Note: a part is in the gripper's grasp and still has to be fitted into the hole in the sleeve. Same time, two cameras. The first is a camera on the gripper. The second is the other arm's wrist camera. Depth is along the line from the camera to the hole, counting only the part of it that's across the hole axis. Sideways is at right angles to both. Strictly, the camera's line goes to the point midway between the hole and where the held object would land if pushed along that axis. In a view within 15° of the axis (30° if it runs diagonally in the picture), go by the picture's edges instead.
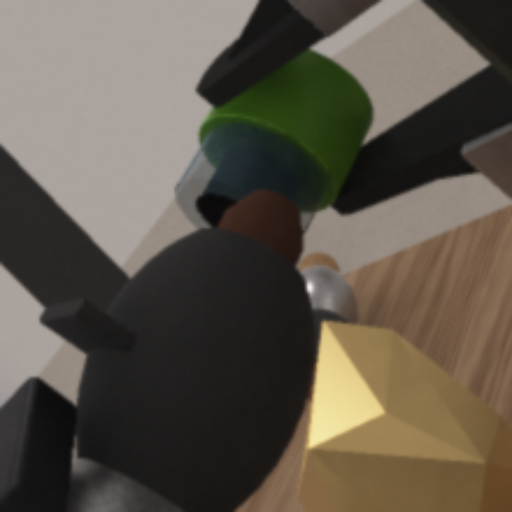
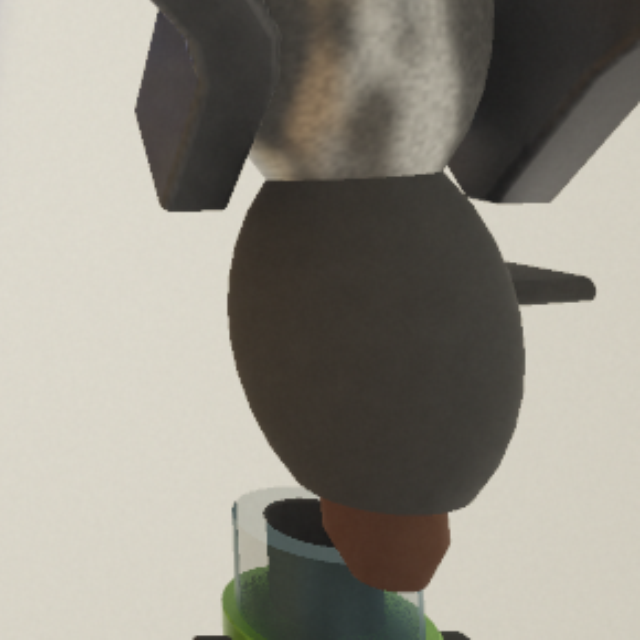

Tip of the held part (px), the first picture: (276, 205)
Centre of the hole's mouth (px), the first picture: (234, 221)
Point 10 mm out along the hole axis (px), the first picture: (200, 282)
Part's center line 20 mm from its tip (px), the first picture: (209, 347)
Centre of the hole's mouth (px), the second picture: (321, 521)
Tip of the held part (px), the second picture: (388, 573)
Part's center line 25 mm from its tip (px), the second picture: (362, 305)
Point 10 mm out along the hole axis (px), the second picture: (317, 427)
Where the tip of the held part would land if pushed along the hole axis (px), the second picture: (388, 577)
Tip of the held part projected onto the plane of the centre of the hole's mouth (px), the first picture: (277, 203)
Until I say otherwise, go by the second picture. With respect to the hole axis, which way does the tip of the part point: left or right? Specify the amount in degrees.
2° right
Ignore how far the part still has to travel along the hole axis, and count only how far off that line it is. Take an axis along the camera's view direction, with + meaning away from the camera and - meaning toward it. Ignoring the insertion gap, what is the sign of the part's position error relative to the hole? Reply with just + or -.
-
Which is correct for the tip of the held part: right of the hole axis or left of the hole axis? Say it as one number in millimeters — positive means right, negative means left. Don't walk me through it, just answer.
5.7
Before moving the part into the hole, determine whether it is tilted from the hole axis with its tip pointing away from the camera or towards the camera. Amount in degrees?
1° away
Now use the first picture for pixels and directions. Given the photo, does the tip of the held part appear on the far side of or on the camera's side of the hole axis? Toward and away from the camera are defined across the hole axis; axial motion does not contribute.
Camera's side
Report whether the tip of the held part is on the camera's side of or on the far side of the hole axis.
Camera's side
